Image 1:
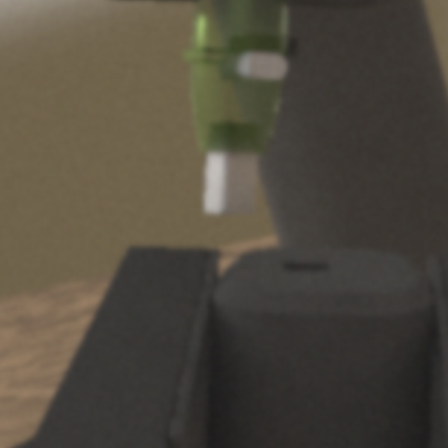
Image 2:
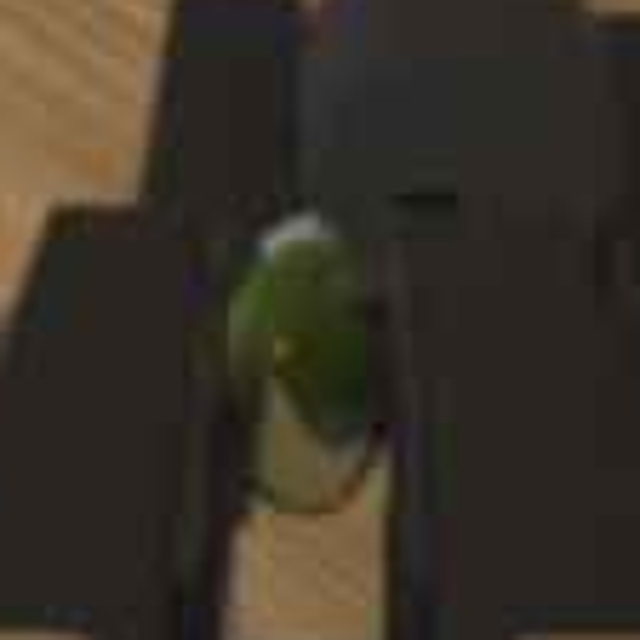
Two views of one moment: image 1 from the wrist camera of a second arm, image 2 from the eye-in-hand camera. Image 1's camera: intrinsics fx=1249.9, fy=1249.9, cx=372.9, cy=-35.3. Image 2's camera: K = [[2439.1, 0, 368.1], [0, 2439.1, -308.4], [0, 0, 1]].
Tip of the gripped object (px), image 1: x=229, y=213
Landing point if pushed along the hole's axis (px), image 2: x=305, y=213
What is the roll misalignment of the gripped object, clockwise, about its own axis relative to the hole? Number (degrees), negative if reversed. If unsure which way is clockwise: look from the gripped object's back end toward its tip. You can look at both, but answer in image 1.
-34
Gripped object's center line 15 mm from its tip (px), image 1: x=237, y=62
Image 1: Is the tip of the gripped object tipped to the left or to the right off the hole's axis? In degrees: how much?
0°
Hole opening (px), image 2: x=426, y=227
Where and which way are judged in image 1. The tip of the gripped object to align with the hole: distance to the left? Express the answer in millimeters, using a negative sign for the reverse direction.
-7.7
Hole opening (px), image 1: x=305, y=266
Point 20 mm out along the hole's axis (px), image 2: x=440, y=399
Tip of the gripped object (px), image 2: x=305, y=251
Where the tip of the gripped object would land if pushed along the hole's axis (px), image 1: x=227, y=263
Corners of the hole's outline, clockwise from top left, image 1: x=283, y=261, x=329, y=262, x=329, y=271, x=281, y=269
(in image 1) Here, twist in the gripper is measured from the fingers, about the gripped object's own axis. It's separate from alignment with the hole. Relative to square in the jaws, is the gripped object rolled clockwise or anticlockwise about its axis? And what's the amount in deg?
28° anticlockwise
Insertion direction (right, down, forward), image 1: [-0.03, 1.00, -0.06]
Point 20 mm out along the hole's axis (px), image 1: x=313, y=63
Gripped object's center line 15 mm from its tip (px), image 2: x=306, y=354
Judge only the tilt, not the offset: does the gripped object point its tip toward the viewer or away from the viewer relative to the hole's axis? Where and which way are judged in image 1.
Toward
